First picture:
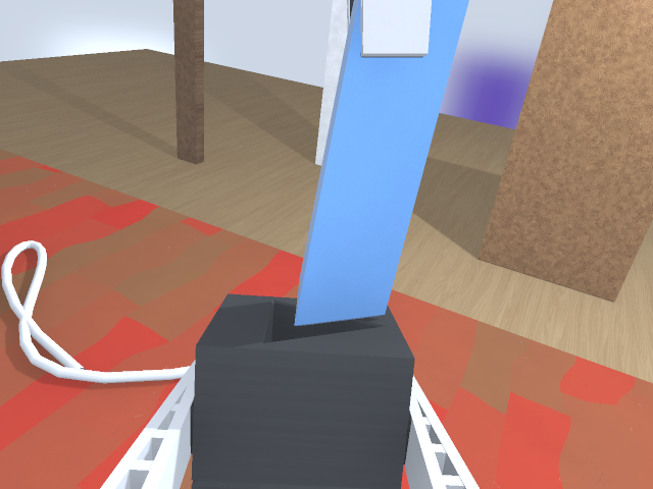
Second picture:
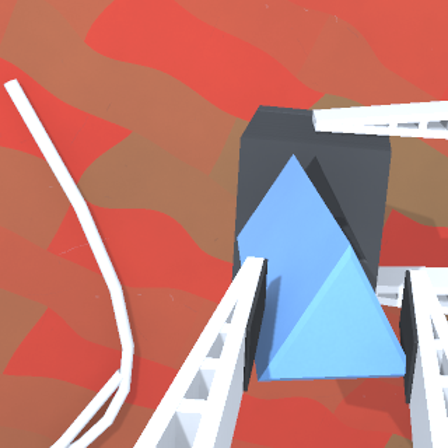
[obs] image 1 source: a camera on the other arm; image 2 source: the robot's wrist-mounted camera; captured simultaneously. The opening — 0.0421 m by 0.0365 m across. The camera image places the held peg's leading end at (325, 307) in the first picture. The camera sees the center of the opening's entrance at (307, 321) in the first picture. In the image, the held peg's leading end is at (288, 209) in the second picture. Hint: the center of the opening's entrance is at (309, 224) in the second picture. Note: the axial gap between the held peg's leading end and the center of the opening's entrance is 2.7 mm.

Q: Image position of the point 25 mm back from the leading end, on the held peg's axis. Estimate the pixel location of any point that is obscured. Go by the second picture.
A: (298, 230)
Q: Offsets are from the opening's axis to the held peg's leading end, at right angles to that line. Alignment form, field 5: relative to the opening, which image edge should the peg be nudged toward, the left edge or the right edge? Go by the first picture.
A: Left edge
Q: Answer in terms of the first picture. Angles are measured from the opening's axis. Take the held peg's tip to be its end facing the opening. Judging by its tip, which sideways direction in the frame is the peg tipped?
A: Left
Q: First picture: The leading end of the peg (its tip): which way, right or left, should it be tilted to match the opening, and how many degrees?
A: Right, 7°
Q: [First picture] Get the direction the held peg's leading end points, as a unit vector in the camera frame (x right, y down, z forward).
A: [-0.19, 0.92, 0.35]
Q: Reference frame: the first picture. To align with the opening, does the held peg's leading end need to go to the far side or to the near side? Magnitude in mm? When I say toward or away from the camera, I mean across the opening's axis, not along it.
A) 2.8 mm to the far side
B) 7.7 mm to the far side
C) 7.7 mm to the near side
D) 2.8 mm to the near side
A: C
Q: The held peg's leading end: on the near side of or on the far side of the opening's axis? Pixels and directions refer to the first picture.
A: Far side
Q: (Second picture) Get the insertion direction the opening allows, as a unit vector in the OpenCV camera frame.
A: [-0.01, -0.24, 0.97]
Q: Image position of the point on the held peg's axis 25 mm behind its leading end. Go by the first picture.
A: (341, 239)
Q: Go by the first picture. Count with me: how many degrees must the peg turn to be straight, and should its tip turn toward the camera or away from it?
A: 11 degrees, toward the camera.
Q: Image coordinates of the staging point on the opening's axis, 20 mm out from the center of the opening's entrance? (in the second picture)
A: (305, 248)
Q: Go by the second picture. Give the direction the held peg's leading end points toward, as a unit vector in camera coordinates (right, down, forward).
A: [-0.22, -0.13, 0.97]
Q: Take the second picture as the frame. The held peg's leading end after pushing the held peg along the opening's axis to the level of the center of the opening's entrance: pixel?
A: (289, 206)
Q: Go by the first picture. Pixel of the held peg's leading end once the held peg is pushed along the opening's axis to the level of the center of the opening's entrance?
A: (325, 315)
